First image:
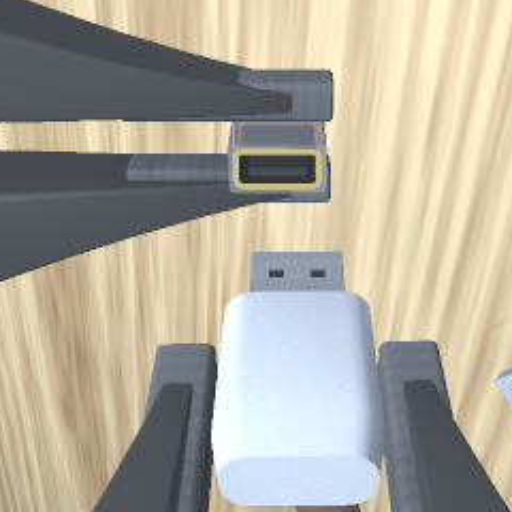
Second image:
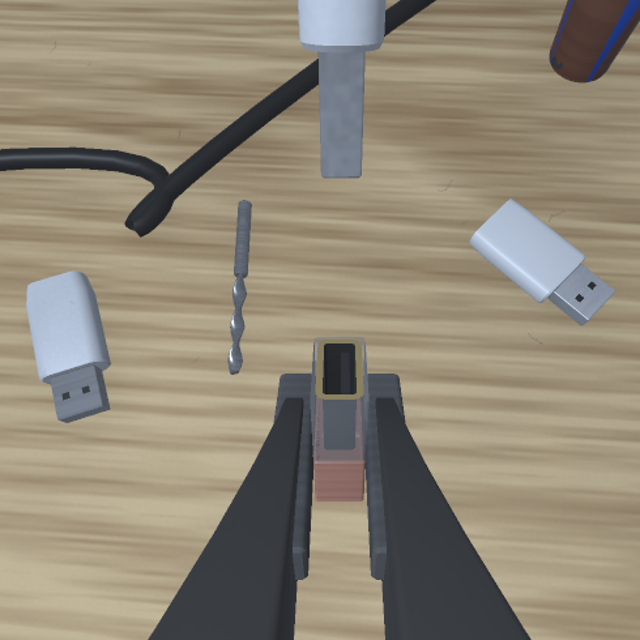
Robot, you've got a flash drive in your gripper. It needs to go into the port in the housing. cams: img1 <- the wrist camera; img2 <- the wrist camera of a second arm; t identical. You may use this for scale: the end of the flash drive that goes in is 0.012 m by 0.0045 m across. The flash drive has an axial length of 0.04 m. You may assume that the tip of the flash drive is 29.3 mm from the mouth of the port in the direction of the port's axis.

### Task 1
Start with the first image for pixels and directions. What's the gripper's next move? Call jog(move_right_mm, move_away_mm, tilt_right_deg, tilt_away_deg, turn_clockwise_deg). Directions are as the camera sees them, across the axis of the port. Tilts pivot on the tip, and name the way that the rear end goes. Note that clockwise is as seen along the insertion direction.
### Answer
jog(-3.0, -0.1, 0, 0, 1)
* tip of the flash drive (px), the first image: (297, 265)
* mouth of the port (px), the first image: (277, 169)
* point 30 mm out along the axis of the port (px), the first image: (275, 267)
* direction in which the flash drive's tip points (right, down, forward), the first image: [-0.01, -0.64, 0.77]
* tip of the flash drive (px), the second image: (340, 161)
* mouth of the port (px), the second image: (339, 367)
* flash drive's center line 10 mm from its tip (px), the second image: (340, 62)
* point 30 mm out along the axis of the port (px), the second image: (339, 163)
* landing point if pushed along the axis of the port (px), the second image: (340, 355)
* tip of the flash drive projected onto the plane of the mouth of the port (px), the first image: (295, 169)
